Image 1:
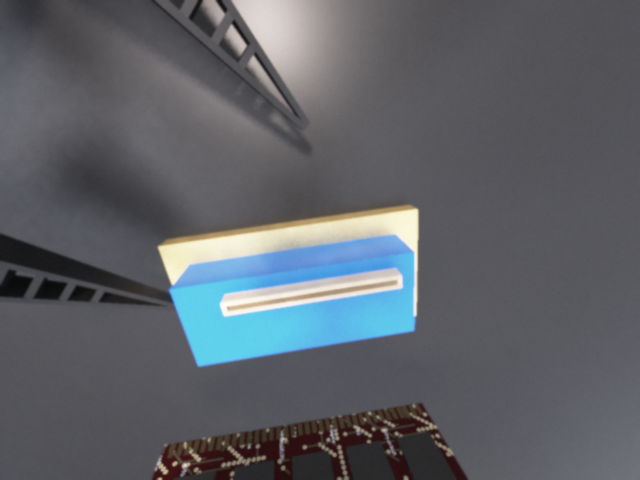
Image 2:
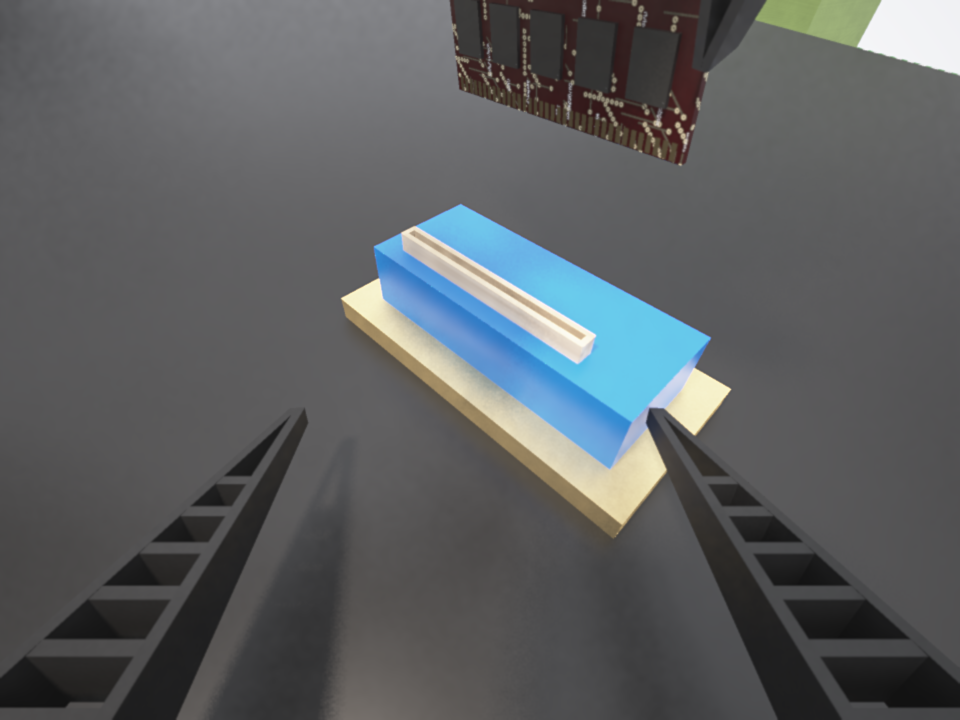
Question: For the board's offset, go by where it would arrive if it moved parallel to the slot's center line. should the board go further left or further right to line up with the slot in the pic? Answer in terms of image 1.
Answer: further right

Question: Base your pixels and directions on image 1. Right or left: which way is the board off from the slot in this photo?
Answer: It's off to the left.

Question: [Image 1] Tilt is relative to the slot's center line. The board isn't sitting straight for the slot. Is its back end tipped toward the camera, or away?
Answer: Toward

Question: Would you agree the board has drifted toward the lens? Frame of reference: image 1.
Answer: No

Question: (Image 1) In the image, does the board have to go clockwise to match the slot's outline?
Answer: No.

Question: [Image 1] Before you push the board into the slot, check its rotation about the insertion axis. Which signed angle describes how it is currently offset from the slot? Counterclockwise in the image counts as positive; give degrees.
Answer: -6°

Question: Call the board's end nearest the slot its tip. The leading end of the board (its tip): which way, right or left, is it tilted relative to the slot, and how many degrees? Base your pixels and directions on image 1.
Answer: Left, 4°

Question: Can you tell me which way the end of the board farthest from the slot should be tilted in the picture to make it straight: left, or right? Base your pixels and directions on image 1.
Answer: Left

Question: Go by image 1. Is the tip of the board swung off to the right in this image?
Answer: No.
